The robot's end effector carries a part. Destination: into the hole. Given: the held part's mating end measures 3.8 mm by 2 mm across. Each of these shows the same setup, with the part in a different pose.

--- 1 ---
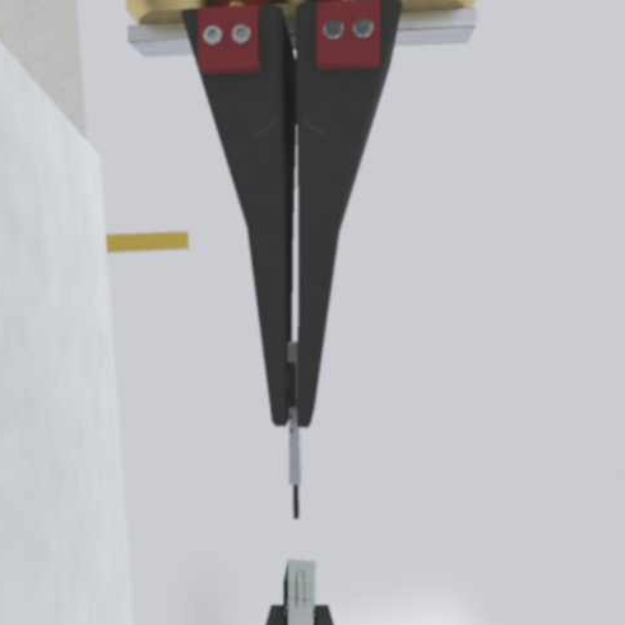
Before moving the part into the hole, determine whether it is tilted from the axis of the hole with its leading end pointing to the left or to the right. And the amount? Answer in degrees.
1 degree right
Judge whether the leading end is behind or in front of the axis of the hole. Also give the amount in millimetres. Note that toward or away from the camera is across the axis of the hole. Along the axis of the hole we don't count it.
2.4 mm behind
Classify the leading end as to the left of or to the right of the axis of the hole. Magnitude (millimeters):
1.1 mm left

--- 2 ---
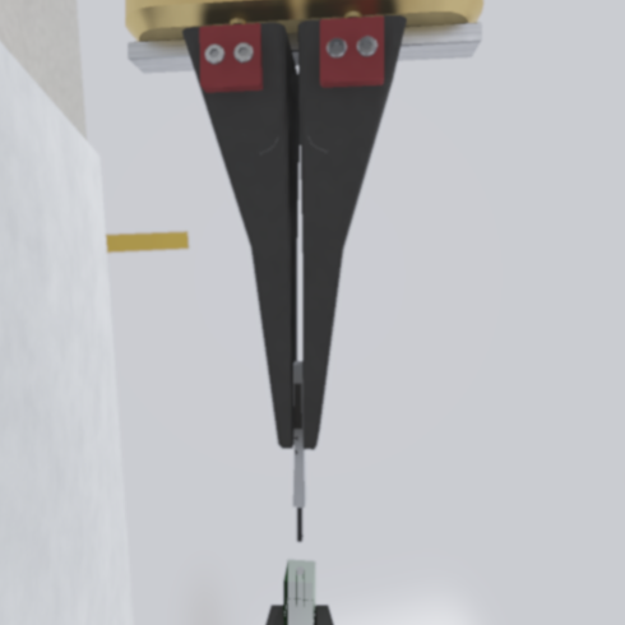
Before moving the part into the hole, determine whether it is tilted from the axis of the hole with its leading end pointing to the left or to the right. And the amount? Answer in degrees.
0 degrees
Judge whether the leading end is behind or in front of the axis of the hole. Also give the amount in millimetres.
0.0 mm
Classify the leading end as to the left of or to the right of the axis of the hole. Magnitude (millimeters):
0.0 mm

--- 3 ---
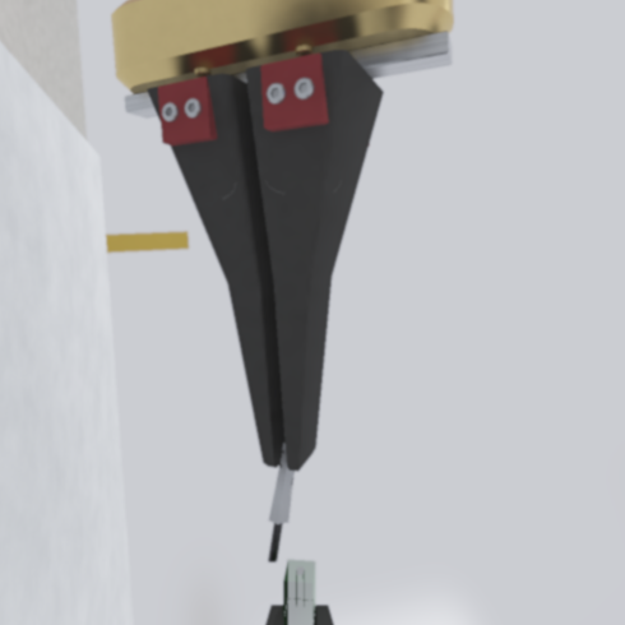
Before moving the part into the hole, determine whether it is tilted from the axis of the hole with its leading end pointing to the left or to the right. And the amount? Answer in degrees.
10 degrees left
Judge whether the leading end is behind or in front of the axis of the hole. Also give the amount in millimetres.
1.5 mm behind
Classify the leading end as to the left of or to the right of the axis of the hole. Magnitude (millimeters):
9.0 mm left

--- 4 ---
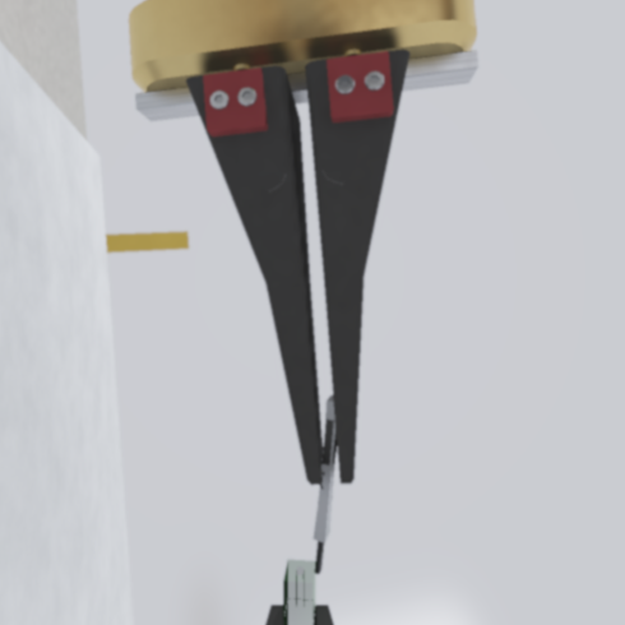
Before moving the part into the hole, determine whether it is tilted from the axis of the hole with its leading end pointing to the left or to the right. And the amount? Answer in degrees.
5 degrees left
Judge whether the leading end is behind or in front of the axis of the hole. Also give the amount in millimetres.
0.3 mm in front
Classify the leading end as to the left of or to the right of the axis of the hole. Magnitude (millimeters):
5.9 mm right
